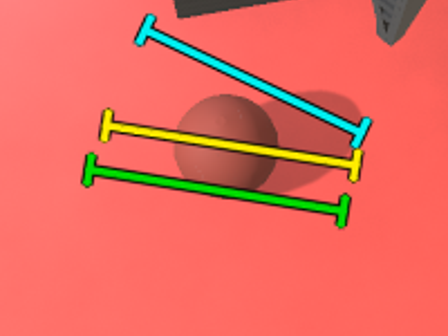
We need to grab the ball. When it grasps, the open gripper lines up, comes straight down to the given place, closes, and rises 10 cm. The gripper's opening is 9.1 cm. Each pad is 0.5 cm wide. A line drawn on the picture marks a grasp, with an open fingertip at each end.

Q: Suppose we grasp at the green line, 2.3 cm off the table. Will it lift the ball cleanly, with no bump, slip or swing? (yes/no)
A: no
